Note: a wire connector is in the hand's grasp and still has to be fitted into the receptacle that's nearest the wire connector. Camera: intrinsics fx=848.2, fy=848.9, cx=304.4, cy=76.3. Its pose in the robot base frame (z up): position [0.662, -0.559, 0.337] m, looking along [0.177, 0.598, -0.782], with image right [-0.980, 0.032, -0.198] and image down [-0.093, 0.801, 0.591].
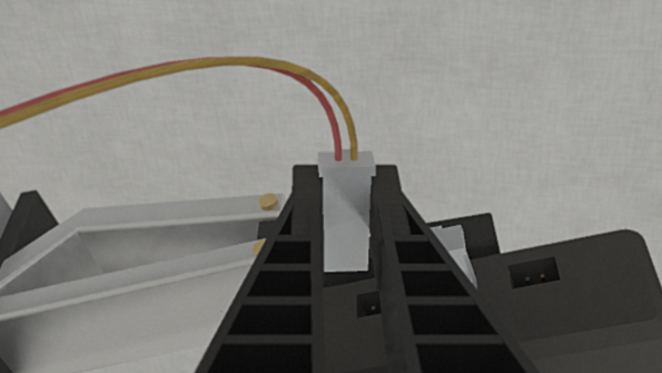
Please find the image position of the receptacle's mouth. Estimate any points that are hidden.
(378,302)

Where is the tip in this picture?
(343,263)

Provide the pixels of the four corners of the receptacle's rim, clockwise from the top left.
(356,294), (399,286), (400,309), (356,318)

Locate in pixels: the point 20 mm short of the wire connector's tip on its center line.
(345,177)

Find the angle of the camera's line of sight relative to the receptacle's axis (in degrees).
41°

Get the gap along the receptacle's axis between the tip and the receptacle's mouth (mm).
13.8 mm

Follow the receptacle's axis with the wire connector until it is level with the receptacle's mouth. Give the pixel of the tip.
(364,305)

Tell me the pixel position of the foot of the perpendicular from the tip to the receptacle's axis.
(357,260)

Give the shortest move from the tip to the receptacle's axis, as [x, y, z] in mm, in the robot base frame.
[-2.7, -0.9, -0.6]

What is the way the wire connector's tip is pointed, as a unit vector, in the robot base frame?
[-0.01, 0.97, 0.22]

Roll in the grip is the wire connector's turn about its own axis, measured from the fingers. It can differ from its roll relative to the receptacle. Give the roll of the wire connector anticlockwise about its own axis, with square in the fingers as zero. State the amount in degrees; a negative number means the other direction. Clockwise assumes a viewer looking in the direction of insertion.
2

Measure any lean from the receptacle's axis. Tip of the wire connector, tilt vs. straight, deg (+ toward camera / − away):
6°

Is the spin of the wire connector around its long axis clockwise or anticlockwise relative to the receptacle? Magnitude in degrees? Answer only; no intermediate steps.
anticlockwise, 7°

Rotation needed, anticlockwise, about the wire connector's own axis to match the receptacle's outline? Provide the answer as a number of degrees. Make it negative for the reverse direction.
-7

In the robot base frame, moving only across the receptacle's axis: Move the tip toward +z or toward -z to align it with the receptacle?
-z

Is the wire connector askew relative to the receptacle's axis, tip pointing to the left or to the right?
left

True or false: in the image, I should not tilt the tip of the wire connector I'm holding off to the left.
True
